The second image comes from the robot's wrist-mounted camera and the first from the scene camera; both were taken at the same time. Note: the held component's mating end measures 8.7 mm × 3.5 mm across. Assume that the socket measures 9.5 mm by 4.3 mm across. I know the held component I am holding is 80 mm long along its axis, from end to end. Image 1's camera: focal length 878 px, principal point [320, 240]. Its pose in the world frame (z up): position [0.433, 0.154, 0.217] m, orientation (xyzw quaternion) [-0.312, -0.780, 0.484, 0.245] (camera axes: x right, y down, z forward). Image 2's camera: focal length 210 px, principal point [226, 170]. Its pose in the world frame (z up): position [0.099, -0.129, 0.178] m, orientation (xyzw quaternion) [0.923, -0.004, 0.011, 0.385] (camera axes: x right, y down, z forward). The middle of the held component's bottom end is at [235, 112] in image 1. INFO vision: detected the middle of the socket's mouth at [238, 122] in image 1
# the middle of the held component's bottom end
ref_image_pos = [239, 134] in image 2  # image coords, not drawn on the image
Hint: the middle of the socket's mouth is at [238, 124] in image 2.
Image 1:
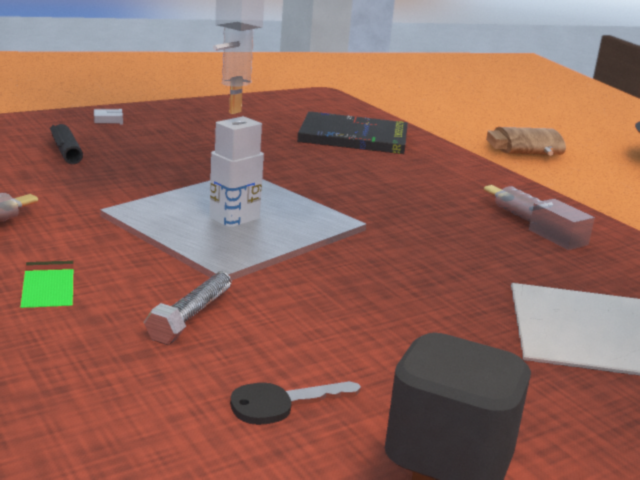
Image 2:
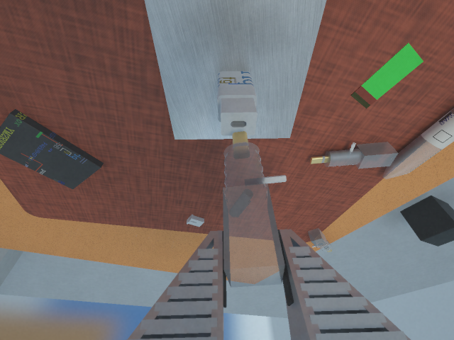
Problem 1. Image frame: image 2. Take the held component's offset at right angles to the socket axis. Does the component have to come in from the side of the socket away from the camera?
Yes

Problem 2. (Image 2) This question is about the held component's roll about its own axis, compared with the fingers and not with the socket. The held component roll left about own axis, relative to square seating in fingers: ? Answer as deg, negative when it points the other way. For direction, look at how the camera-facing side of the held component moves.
+7.6

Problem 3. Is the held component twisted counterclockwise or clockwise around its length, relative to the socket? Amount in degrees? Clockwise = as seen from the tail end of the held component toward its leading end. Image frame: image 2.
7.6° counterclockwise

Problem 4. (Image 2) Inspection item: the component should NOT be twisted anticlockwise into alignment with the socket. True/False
True
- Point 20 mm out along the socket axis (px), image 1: [240, 88]
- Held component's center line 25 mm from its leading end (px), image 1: [237, 68]
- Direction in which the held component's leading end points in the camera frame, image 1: [-0.08, 0.91, 0.41]
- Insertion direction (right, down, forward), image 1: [-0.08, 0.91, 0.41]
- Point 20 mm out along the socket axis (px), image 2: [240, 145]
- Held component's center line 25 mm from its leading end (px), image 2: [242, 162]
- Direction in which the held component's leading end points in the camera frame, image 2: [-0.02, -0.71, 0.70]
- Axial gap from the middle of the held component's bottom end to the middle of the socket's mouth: 5.6 mm
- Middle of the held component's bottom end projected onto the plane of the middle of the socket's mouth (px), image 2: [238, 128]
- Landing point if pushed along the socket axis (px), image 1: [234, 121]
